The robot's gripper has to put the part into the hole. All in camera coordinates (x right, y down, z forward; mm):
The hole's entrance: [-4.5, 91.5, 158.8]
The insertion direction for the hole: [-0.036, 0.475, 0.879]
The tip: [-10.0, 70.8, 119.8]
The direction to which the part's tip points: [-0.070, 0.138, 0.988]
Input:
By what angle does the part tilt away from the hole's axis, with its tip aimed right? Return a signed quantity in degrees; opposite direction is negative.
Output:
-2

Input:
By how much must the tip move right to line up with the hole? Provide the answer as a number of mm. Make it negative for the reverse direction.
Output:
+7.1

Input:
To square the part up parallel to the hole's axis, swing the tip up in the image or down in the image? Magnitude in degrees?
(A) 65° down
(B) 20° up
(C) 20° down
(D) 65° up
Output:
C
